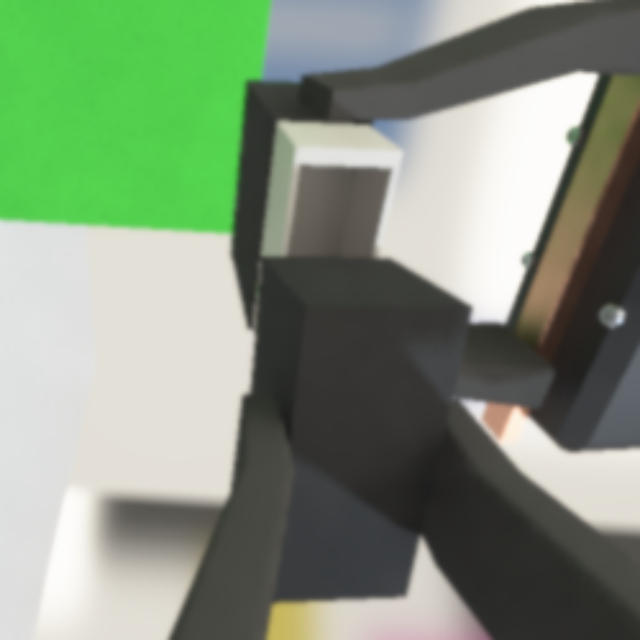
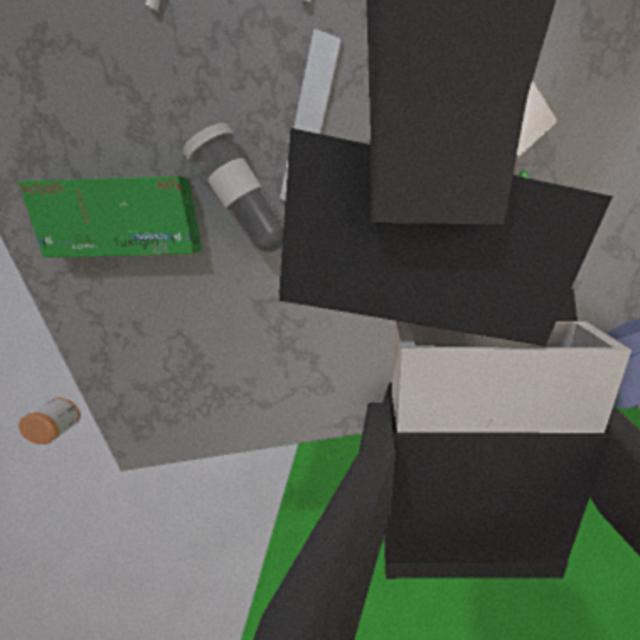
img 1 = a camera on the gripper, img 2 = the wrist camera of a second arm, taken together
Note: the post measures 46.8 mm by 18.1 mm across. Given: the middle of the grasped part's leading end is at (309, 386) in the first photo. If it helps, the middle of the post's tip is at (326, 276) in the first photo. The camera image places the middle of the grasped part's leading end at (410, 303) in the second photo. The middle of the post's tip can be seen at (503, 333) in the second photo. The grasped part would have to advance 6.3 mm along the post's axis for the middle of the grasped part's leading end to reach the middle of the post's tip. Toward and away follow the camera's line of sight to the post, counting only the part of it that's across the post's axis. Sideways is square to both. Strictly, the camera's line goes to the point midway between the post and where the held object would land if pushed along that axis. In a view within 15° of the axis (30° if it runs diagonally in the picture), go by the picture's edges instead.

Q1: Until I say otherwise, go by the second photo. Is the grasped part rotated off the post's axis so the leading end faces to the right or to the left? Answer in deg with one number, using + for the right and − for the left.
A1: -10
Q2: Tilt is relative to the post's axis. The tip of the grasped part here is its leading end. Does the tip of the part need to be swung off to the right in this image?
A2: Yes.
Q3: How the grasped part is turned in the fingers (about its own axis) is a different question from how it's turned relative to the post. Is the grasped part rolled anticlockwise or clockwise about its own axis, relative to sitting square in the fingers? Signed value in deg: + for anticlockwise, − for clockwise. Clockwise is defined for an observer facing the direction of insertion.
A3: 0
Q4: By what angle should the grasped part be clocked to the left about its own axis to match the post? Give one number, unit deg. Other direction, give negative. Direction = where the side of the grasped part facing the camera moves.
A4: 0
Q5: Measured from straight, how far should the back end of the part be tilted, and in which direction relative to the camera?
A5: 2°, away from the camera
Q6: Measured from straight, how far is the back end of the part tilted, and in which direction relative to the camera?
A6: 2°, toward the camera
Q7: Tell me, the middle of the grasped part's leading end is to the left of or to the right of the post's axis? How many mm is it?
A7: 20.7 mm left
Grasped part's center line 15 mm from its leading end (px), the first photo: (334, 425)
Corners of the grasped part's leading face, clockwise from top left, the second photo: (298, 267), (507, 305), (545, 347), (278, 301)
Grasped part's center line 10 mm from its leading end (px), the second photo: (421, 257)
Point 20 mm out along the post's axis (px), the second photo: (519, 239)
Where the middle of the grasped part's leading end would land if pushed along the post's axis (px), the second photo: (408, 330)
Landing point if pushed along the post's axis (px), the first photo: (303, 368)
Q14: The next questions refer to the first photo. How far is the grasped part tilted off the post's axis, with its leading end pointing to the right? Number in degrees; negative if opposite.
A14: -8
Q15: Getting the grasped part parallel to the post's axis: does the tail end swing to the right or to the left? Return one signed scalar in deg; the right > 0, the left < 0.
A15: -8
